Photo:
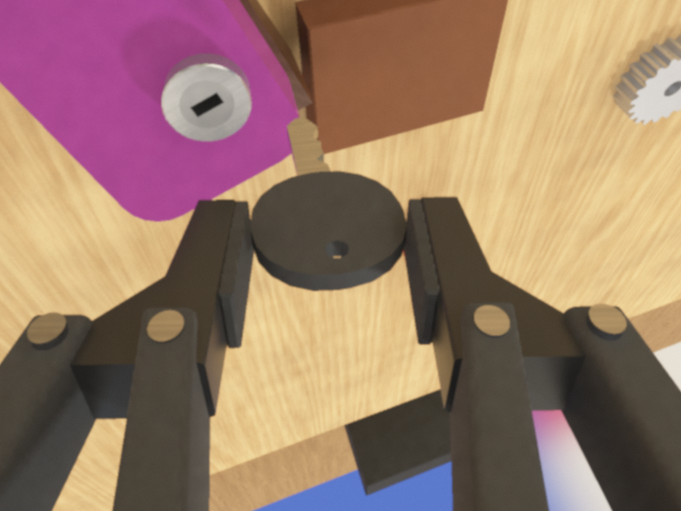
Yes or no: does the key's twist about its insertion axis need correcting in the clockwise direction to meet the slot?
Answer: No
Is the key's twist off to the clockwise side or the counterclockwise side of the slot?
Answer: clockwise
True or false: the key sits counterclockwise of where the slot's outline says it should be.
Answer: False.
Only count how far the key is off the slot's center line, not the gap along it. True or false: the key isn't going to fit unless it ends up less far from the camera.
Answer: True
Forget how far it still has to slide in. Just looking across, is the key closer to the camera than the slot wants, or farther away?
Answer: farther away
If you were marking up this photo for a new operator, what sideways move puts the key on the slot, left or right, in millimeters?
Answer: Left, 21 mm
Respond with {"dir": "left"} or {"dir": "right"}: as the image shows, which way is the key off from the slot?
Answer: {"dir": "right"}
